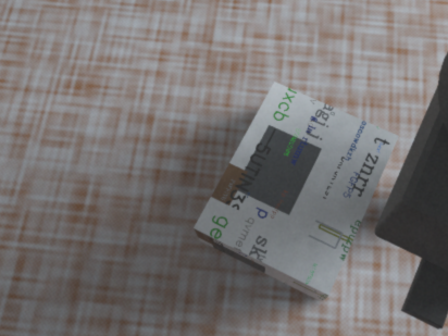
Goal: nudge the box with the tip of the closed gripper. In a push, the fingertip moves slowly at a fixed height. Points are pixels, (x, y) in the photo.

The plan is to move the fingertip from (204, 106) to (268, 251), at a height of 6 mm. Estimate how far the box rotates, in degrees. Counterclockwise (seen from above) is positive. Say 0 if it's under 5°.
30

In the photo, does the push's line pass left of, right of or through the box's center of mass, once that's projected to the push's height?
Left of it

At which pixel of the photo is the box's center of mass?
(297, 189)
